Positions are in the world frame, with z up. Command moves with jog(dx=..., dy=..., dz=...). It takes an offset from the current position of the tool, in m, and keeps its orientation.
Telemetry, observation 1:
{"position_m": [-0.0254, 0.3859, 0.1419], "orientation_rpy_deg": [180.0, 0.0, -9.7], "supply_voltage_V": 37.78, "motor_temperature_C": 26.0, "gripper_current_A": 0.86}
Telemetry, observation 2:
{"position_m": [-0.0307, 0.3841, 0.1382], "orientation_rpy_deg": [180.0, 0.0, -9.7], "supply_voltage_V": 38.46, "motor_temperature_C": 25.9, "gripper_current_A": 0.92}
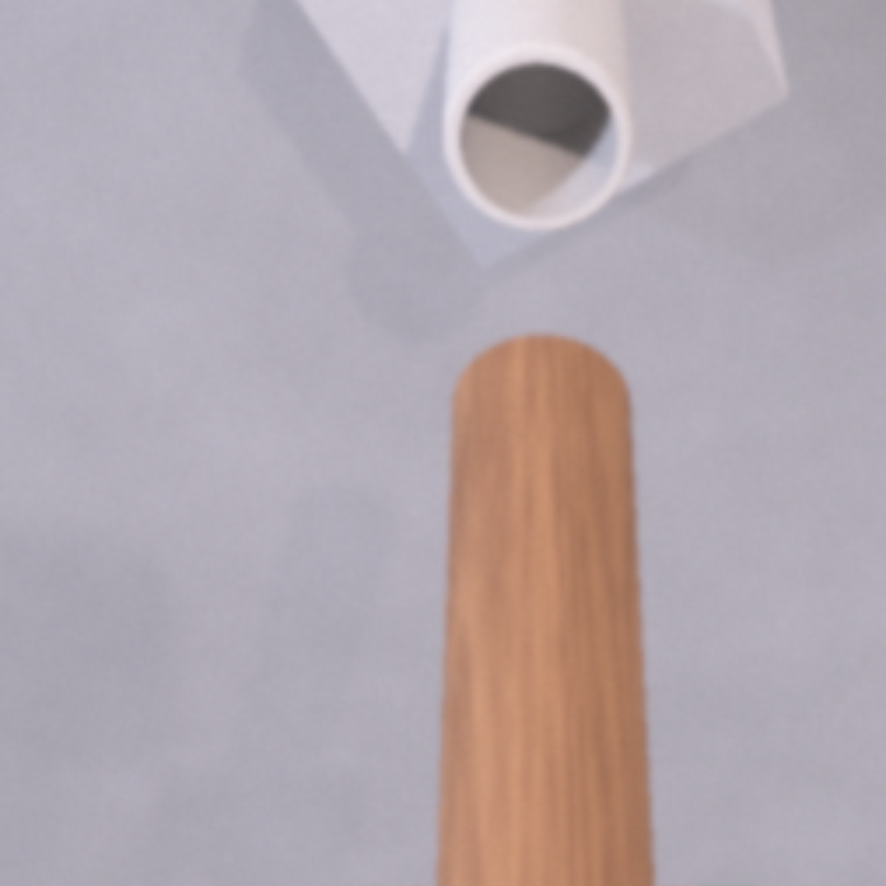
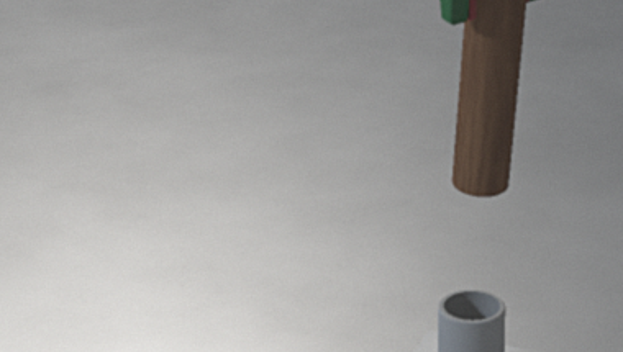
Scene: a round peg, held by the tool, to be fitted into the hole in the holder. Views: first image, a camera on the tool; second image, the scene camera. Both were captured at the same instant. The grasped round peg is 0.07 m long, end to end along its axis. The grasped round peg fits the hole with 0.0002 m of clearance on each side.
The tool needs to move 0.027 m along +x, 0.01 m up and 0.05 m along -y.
jog(dx=0.0270, dy=-0.0500, dz=0.0100)
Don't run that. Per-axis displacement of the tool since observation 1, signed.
[-0.0053, -0.0018, -0.0037]
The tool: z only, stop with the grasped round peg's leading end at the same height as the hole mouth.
jog(dx=0.0000, dy=0.0000, dz=-0.0381)
